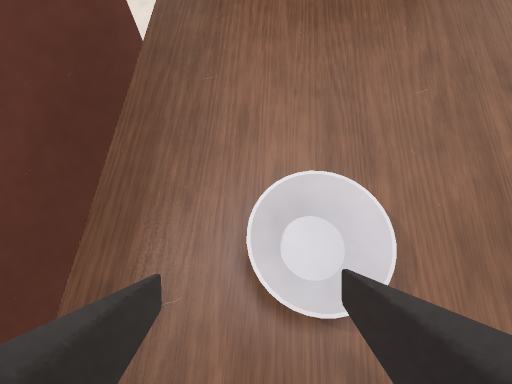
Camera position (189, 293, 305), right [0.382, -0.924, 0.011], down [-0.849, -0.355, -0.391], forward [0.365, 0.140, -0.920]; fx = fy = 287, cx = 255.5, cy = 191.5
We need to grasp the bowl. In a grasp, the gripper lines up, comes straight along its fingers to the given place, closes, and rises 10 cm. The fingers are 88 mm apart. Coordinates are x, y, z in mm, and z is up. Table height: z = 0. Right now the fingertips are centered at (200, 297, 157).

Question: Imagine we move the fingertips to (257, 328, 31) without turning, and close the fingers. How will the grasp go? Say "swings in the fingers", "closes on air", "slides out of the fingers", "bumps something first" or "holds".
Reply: swings in the fingers

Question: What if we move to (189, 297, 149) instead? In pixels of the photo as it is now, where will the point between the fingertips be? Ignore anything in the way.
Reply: (243, 312)

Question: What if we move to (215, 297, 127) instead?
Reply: (261, 268)
